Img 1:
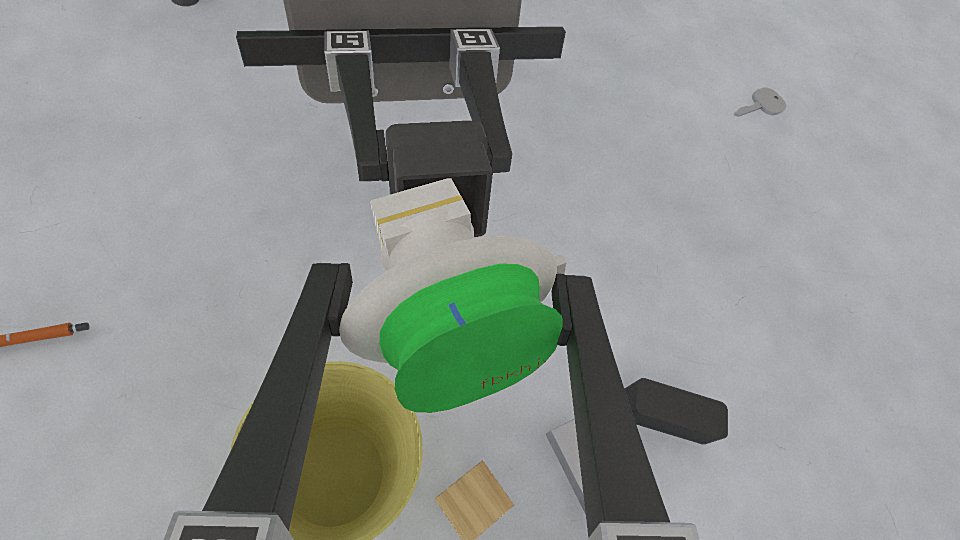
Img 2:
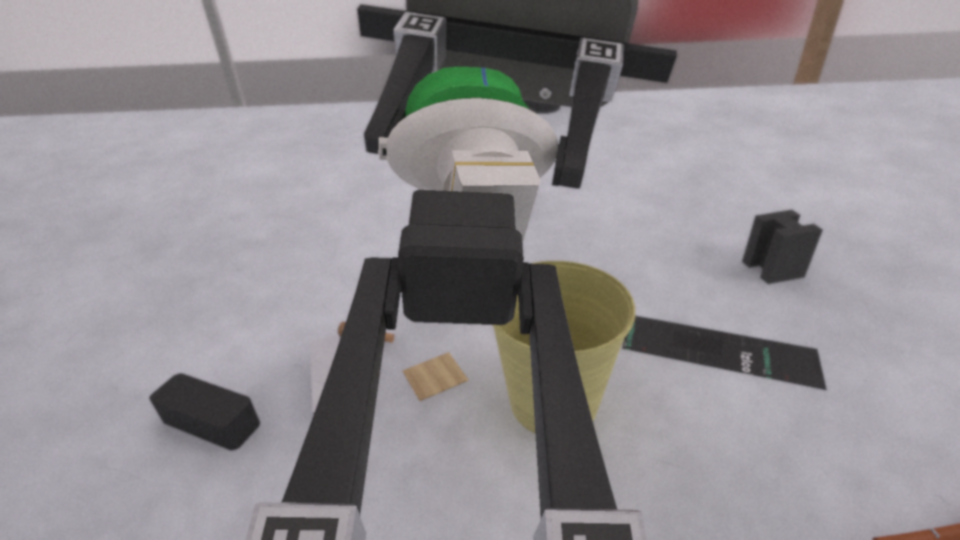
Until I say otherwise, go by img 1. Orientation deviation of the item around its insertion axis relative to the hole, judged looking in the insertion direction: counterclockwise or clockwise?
counterclockwise
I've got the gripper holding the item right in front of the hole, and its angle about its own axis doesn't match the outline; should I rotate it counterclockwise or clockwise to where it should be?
Rotate it 6° clockwise.
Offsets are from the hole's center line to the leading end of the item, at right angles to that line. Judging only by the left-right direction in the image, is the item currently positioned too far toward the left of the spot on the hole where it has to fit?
Yes
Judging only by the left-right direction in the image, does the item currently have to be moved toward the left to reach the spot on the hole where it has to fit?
No
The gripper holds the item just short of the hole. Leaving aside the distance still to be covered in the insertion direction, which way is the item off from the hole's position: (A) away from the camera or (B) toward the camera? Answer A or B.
B
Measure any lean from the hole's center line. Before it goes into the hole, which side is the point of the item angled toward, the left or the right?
It's angled toward the left.
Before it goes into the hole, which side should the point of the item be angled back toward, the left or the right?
It should be angled back toward the right.
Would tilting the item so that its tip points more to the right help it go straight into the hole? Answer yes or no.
yes
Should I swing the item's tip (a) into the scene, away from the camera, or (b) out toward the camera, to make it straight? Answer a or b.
a
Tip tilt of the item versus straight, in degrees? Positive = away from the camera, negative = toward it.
-3°
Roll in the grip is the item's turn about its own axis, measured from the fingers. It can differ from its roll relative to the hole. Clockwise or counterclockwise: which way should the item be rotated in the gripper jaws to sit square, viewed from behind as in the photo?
Clockwise
